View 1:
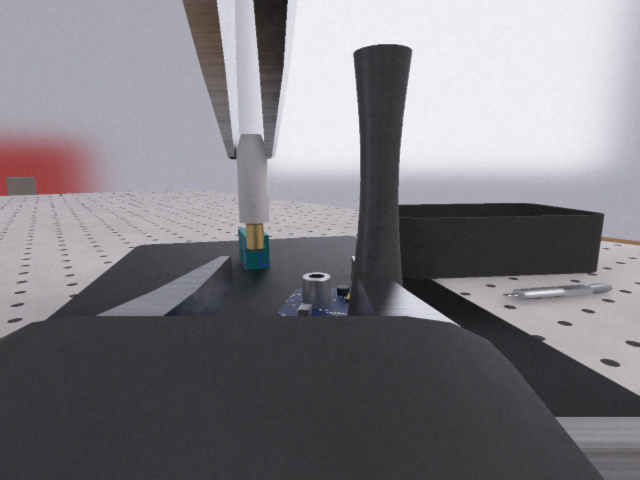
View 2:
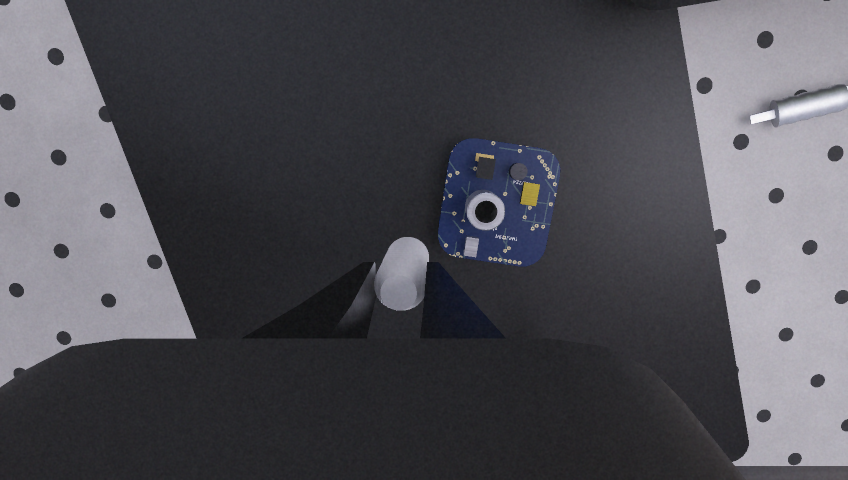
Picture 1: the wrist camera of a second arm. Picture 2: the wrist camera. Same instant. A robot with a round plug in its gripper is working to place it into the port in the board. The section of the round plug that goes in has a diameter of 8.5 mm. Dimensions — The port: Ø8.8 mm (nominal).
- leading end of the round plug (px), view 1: (255, 250)
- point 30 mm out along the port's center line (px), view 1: (316, 218)

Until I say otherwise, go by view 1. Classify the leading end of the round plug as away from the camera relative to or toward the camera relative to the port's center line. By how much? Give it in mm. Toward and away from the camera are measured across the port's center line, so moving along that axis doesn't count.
toward, 7.5 mm
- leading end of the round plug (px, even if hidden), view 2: (410, 249)

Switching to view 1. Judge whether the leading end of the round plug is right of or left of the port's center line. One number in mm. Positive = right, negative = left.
-30.3

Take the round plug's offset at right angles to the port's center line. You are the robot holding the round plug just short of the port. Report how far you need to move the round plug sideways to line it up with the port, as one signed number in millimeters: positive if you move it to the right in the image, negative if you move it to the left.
+30.3 mm
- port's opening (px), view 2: (486, 211)
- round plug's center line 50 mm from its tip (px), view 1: (251, 144)
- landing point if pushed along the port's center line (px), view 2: (412, 240)
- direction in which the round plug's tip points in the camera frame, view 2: [0.00, -0.19, 0.98]
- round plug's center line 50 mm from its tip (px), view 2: (399, 288)
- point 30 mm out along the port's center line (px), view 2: (495, 223)
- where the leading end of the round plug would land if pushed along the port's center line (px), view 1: (256, 282)

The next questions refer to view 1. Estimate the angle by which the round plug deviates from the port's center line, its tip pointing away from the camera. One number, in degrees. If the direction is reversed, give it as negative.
0
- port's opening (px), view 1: (316, 276)
